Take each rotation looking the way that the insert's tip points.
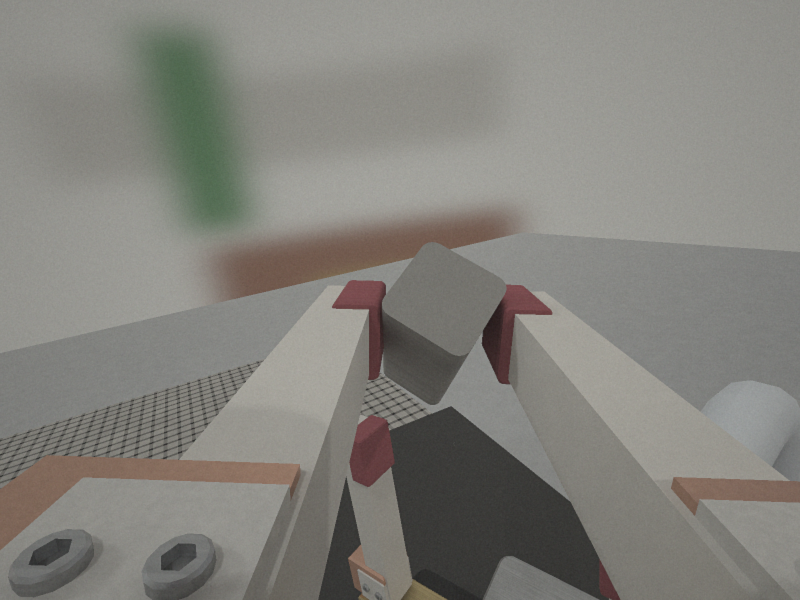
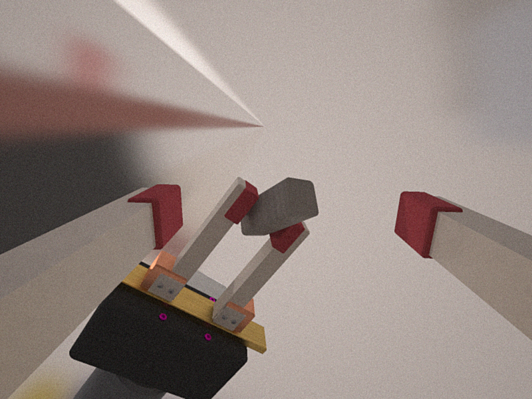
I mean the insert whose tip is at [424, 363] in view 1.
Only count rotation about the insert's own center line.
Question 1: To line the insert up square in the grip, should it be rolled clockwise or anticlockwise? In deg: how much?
Anticlockwise, 31°

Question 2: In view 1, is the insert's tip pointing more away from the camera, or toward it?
Away

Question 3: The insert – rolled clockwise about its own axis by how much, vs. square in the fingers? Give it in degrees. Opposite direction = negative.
+31
